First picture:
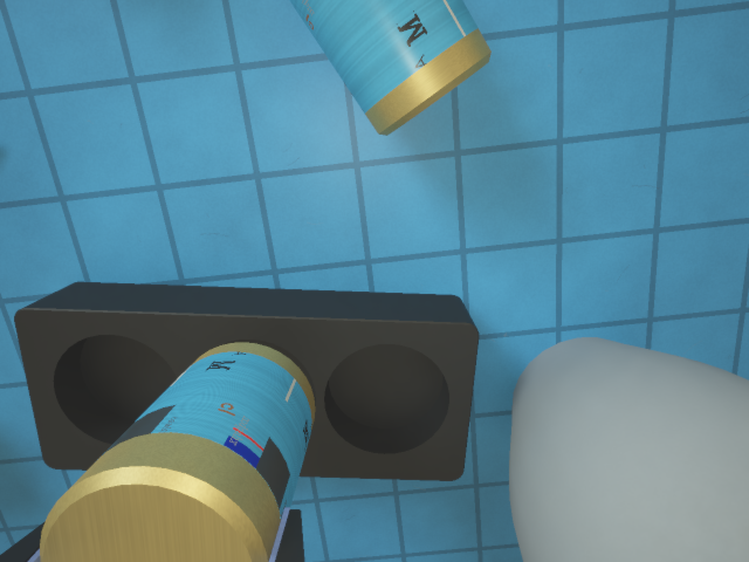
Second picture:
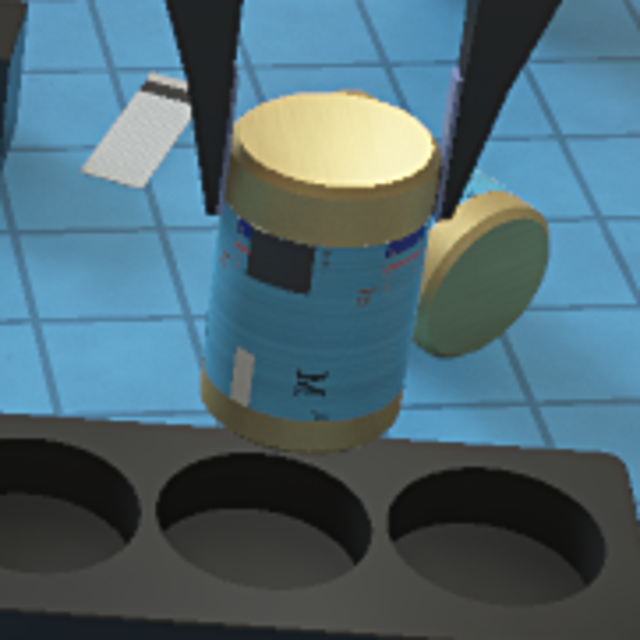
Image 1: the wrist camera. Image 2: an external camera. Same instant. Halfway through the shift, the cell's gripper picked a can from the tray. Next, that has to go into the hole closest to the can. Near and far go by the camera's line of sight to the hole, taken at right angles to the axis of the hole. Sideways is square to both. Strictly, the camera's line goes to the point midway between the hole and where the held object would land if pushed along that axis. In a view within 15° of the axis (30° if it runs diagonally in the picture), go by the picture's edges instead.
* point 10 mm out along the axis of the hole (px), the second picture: [270, 482]
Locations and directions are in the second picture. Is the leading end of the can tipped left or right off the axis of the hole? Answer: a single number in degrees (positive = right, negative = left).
1.9
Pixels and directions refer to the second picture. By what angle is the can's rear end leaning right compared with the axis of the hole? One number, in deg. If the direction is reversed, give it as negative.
-1.9
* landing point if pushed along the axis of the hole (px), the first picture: [265, 368]
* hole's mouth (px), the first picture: [252, 396]
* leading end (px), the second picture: [298, 403]
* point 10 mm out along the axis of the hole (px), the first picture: [245, 412]
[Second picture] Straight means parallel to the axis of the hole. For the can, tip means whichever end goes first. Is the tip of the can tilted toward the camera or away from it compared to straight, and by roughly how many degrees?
Toward the camera, 3.7°
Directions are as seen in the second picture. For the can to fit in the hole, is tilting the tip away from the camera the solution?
Yes
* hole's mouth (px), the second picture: [263, 519]
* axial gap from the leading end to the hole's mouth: 22.6 mm
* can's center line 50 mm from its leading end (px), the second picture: [327, 195]
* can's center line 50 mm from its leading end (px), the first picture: [180, 522]
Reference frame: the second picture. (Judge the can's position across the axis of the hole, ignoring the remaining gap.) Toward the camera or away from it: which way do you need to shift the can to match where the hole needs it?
Toward
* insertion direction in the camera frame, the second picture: [-0.01, 0.76, 0.65]
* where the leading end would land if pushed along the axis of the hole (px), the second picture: [283, 486]
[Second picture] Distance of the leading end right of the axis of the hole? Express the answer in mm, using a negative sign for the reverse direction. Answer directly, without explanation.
2.8
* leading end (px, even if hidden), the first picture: [248, 403]
